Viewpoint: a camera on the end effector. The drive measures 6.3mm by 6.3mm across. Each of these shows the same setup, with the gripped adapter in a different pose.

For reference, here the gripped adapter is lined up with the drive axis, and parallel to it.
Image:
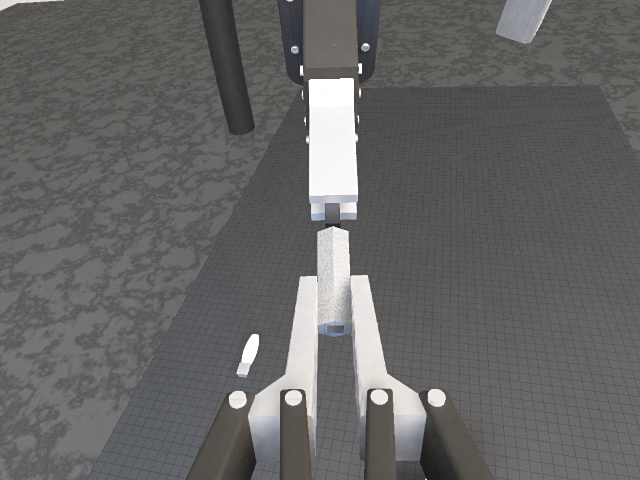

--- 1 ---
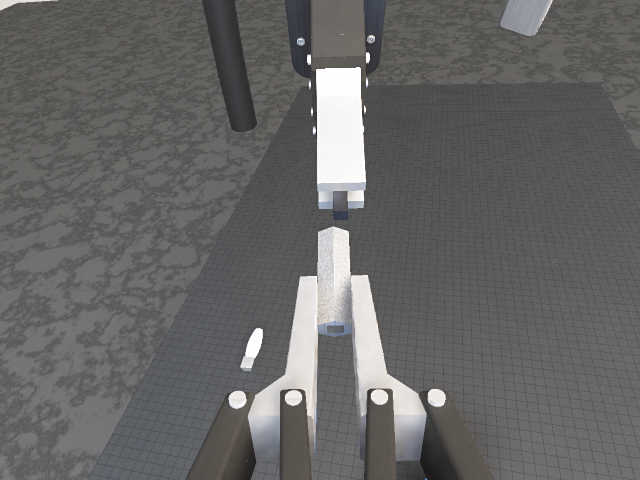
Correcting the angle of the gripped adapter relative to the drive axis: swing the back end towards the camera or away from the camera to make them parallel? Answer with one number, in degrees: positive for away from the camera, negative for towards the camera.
0
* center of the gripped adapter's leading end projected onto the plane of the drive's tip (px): [333, 218]
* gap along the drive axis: 0.0093 m

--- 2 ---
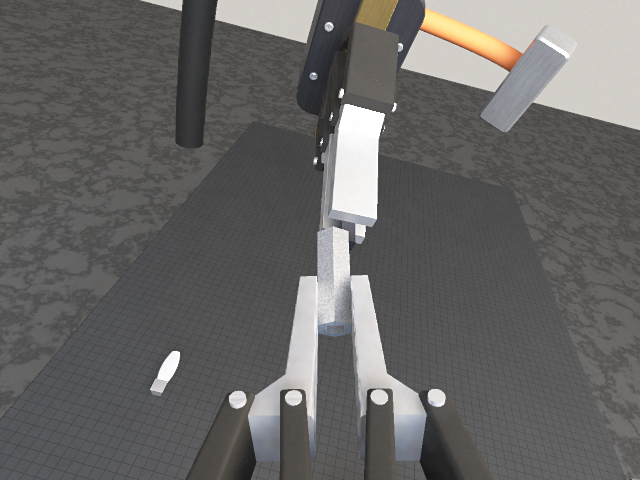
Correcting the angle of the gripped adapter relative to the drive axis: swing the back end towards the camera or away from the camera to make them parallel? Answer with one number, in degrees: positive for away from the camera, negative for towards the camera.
-6
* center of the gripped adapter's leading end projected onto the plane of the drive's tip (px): [333, 234]
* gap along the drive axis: 0.0009 m

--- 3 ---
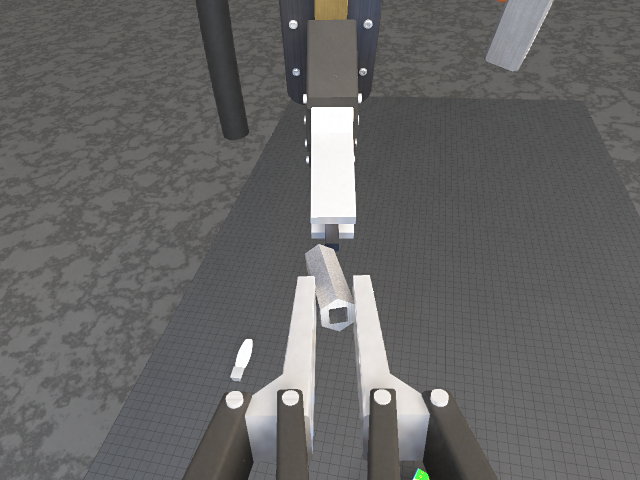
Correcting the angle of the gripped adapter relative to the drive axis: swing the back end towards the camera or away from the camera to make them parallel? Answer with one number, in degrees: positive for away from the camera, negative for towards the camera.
28
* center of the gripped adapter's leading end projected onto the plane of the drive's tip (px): [319, 243]
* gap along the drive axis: 0.0080 m

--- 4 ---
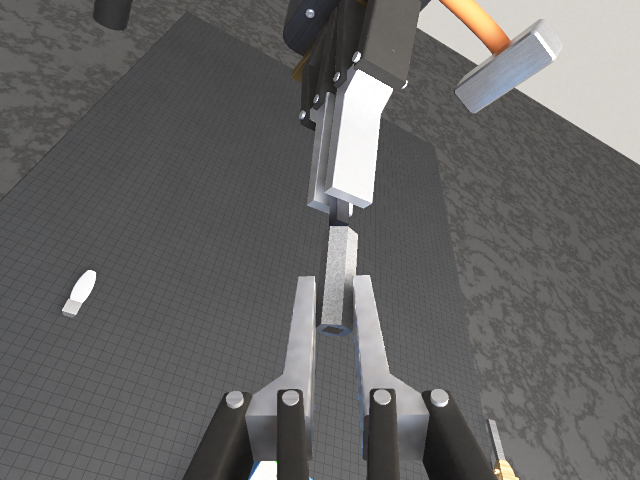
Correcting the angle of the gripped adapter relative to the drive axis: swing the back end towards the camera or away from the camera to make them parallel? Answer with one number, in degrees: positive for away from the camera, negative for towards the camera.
0
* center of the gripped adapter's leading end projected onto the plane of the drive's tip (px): [340, 223]
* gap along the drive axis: 0.0050 m

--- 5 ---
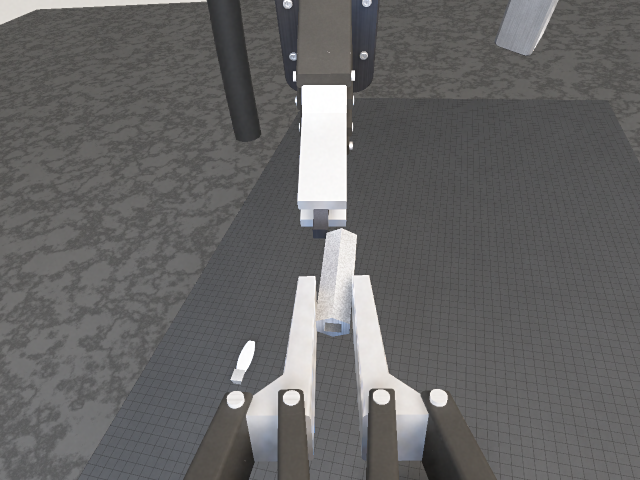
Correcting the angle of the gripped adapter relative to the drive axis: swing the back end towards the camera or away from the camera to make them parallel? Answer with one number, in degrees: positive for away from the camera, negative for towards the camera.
3
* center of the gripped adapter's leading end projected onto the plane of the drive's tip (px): [341, 237]
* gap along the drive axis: 0.0008 m

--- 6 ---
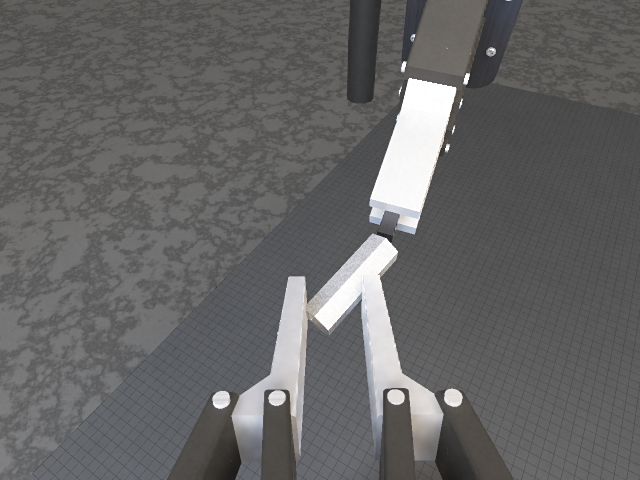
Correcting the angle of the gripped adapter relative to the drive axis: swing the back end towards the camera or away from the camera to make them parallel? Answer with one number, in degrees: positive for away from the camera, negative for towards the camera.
-6
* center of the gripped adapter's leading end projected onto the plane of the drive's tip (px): [387, 238]
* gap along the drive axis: 0.0038 m
